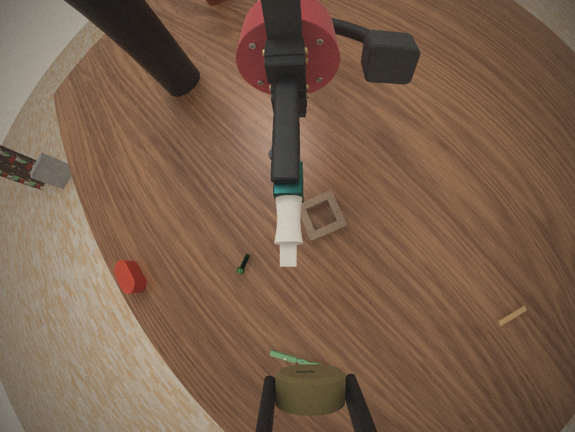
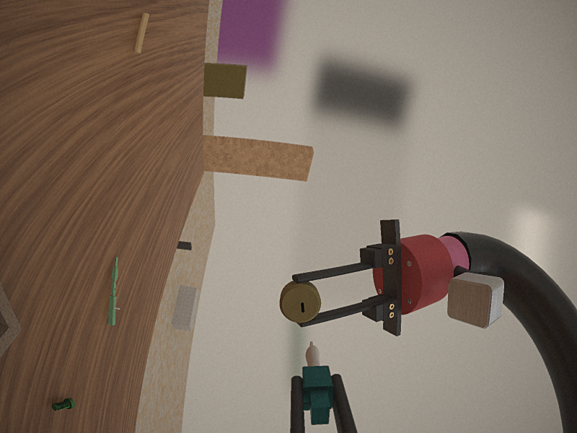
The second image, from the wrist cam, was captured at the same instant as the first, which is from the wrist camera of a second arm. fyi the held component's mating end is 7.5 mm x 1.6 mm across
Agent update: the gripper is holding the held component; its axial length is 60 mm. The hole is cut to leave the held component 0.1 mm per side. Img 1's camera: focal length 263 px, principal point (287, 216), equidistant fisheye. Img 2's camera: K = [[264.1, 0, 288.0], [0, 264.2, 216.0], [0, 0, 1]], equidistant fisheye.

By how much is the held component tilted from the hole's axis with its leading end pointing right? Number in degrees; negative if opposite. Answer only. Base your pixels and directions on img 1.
0
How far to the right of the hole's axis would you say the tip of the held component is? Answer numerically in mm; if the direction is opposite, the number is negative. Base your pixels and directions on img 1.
-8
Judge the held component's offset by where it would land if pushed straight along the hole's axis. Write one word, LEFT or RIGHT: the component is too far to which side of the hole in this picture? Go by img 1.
LEFT
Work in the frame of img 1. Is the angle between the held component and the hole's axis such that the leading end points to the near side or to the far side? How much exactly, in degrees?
0°
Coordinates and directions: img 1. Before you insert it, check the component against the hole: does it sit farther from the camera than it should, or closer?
Closer
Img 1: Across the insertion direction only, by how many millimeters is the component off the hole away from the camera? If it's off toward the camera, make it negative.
-3 mm
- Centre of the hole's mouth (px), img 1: (305, 371)
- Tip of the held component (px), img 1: (288, 266)
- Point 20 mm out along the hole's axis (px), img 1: (305, 328)
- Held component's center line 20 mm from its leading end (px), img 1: (288, 223)
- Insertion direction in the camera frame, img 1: [-0.01, 0.95, -0.33]
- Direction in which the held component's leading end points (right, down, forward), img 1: [-0.01, 0.94, -0.33]
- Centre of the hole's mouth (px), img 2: (302, 307)
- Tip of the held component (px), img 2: (311, 346)
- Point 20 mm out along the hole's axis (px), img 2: (303, 317)
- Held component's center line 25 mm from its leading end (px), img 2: (314, 369)
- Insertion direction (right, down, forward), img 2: [0.01, -0.01, 1.00]
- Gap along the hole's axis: 47 mm
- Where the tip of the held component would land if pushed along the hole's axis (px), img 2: (307, 316)
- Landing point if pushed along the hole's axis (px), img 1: (287, 373)
